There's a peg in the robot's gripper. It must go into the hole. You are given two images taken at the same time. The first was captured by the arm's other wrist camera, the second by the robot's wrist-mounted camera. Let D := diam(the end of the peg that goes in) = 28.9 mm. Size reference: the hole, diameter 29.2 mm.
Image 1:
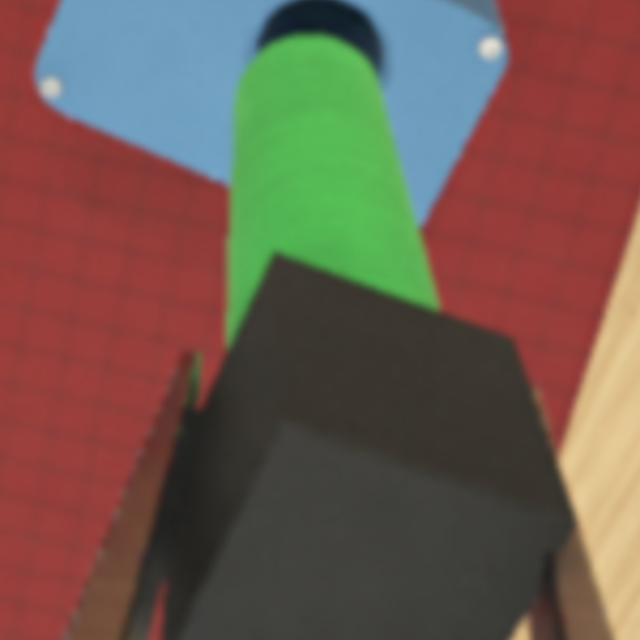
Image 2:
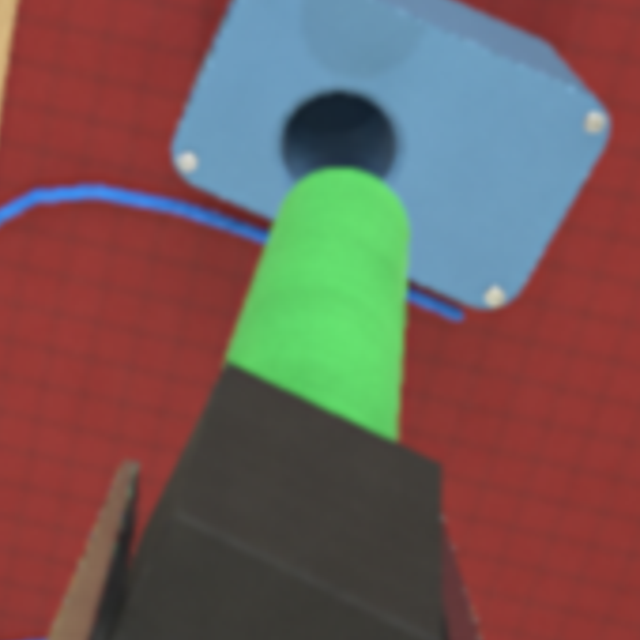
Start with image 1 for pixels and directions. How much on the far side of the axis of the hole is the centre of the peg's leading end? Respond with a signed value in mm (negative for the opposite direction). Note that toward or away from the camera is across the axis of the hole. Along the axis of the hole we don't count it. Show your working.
Image 1: tip at [307, 105], hole at [318, 58]
Image 2: tip at [342, 231], hole at [338, 149]
Let g be the gap along the axis, d the offset away from image 1's camera, and s the offset to the right in image 1
s ≈ -0.7 mm
In image 1 it looks 9.3 mm out along the axis: 0.38 g + 0.93 d = 9.3
In image 2 it looks 17.8 mm out along the axis: 0.33 g - 0.92 d - 0.23 s = 17.8
Solving: g = 38.0 mm, d = -5.5 mm
Answer: -5.5
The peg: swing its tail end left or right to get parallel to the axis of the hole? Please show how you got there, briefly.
Tip at [307, 105]
50 mm back along its center line: [323, 234]
If it were straight, that would be at [286, 238]
The difference has a component of 35.3 px right
At about 6.47 px/mm, that's 35.3 / 6.47 = 5.5 mm
Its tail end leans asin(5.5 / 50) = 6° that way, so its tip points left
Answer: left
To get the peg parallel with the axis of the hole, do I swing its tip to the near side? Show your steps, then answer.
Tip at [307, 105]
50 mm back along its center line: [323, 234]
If it were straight, that would be at [286, 238]
The difference has a component of 8.6 px to the near side
At about 5.75 px/mm, that's 8.6 / 5.75 = 1.5 mm
Its tail end leans asin(1.5 / 50) = 2° that way, so its tip points to the far side
Answer: yes
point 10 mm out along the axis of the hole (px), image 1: [316, 75]
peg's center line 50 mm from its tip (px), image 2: [317, 348]
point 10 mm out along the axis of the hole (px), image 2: [339, 162]
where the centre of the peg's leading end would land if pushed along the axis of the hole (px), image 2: [337, 170]
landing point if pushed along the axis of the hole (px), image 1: [319, 35]
